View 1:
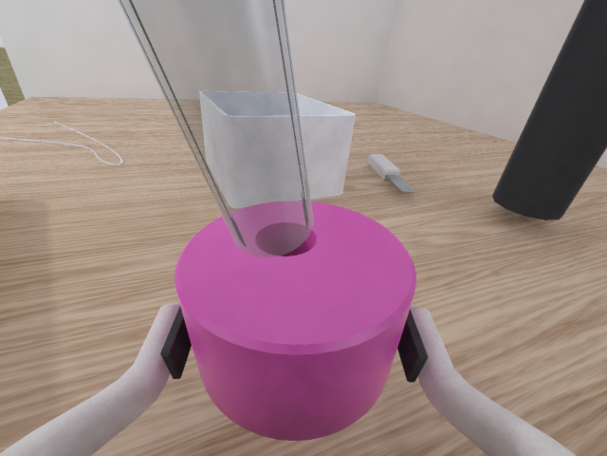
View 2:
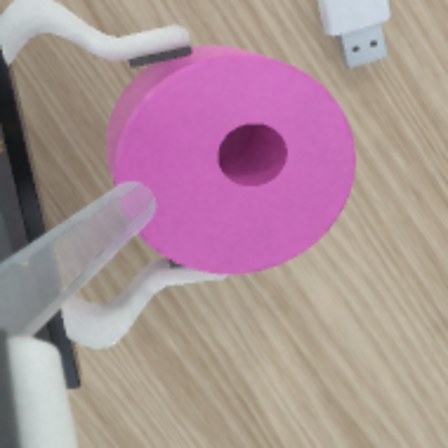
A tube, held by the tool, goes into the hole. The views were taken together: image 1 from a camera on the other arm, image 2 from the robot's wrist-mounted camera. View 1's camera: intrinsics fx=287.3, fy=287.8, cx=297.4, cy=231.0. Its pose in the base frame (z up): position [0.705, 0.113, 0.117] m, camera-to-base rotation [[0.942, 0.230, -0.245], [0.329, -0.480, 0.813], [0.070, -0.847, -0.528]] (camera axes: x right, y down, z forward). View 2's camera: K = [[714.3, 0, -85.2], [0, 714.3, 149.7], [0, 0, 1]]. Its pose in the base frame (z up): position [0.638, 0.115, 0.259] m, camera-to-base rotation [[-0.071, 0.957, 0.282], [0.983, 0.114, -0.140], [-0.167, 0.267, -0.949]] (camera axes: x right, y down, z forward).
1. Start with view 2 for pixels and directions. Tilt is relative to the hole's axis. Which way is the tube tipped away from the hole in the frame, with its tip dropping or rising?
dropping
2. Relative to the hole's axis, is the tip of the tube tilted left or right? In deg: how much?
Right, 19.6°
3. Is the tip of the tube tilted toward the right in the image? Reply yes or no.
yes
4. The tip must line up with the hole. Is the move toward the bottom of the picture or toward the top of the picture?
Up
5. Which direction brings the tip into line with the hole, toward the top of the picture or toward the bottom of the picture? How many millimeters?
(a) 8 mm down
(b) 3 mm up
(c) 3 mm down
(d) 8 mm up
d
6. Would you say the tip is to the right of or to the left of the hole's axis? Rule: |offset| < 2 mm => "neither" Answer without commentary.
Left
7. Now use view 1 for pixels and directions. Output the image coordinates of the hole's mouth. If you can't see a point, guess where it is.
(286, 237)
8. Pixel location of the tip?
(272, 223)
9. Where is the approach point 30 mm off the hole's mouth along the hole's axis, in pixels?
(285, 118)
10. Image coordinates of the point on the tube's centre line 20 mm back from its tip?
(220, 50)
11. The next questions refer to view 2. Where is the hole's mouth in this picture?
(252, 155)
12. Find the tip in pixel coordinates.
(132, 204)
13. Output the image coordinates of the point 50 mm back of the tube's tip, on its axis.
(62, 260)
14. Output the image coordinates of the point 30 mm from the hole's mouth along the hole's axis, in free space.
(290, 186)
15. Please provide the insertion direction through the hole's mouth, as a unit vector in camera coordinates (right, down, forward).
[0.18, -0.22, 0.96]
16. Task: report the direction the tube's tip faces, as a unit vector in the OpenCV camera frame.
[0.50, -0.13, 0.86]
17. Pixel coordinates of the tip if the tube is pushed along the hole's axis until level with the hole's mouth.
(122, 178)
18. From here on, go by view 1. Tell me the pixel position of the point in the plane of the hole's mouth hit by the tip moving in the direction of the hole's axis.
(276, 339)
